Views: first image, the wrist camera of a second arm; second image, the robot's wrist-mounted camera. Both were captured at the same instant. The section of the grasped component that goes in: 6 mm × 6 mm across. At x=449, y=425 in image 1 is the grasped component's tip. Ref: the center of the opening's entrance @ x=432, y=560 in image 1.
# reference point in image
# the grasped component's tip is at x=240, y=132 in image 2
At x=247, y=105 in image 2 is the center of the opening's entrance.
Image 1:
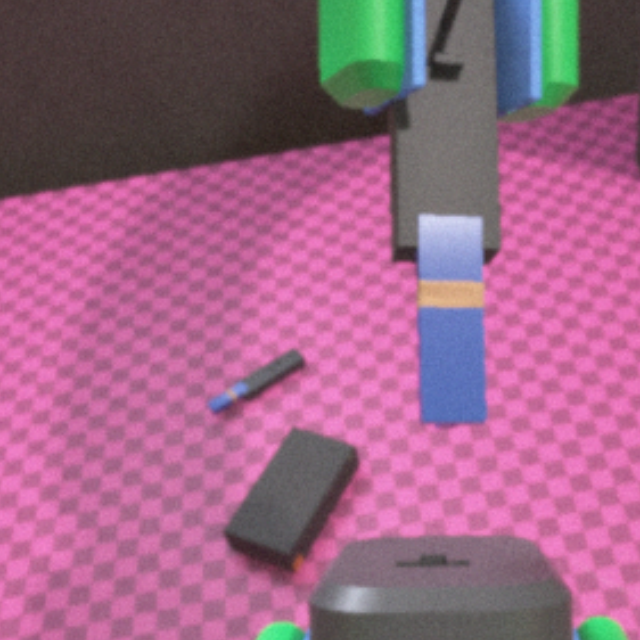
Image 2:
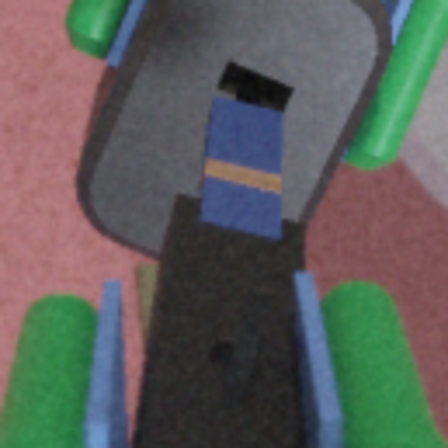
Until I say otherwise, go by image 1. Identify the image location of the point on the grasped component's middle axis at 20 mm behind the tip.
x=444, y=219
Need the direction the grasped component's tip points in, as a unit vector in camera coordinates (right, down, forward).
[0.02, 0.98, -0.17]
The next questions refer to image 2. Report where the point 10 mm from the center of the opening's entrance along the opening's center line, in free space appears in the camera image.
x=248, y=147
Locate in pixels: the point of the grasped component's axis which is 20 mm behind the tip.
x=229, y=269
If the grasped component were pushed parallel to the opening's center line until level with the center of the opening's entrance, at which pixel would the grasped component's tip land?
x=238, y=81
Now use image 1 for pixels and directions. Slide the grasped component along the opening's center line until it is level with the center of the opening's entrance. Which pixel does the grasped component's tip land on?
x=451, y=563
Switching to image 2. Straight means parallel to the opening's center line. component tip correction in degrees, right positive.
-3
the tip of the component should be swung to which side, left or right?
left
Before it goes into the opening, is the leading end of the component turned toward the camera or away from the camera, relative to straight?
toward
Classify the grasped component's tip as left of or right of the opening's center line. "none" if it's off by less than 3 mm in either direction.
none
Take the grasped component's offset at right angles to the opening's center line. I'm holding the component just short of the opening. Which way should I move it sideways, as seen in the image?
Right.
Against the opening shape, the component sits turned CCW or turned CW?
CCW
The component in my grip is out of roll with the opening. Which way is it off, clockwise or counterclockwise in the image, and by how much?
Counterclockwise, by 10°.
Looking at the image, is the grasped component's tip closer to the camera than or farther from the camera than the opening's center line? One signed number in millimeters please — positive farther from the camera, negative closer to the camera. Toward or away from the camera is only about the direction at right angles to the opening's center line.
-2.4
